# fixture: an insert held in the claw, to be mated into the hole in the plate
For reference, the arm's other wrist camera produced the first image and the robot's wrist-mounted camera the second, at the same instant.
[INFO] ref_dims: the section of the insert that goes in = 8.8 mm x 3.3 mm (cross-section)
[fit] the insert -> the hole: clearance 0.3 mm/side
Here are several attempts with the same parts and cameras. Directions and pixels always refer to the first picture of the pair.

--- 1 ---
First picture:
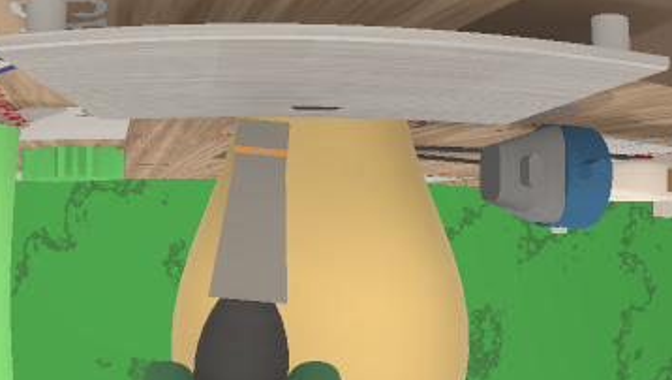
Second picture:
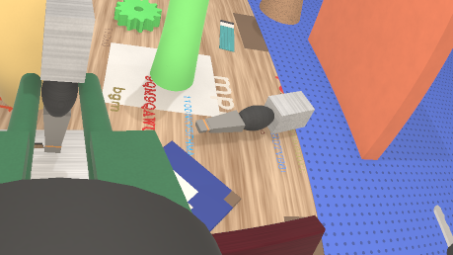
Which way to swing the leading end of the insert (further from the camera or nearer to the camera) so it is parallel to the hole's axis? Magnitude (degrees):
further, 1 deg
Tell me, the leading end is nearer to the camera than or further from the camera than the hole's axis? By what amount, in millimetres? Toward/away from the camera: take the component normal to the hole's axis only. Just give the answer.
nearer, 6 mm

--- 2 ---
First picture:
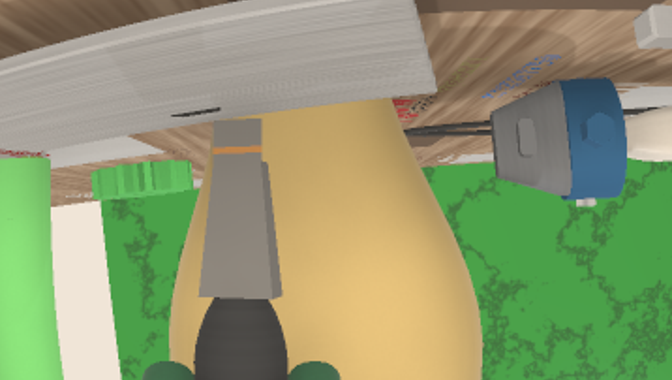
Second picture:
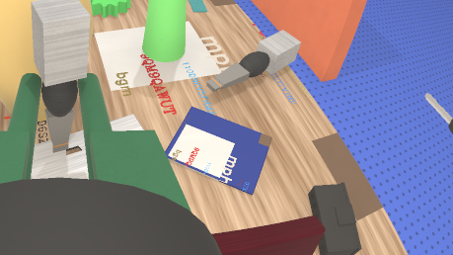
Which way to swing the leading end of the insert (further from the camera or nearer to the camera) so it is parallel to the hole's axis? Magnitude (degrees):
further, 1 deg
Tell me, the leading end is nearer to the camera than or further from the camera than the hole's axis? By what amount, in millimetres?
0 mm

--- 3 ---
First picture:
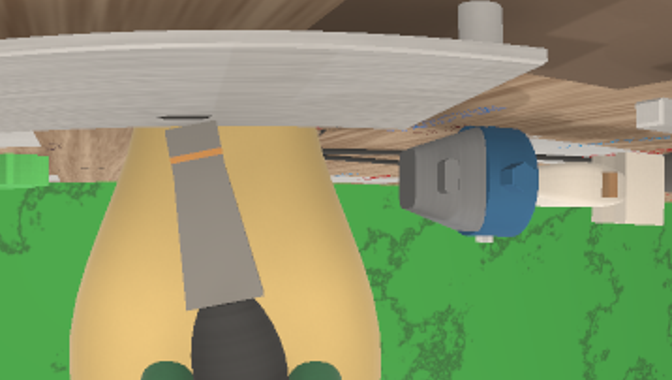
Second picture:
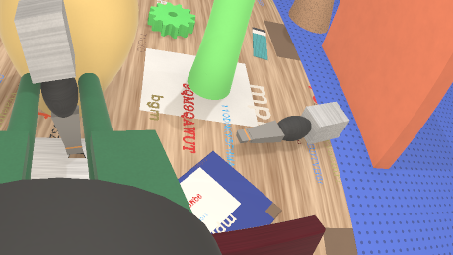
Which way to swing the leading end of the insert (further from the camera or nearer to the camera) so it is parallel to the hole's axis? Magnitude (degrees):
further, 3 deg
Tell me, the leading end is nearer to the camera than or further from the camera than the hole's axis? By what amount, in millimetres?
further, 1 mm
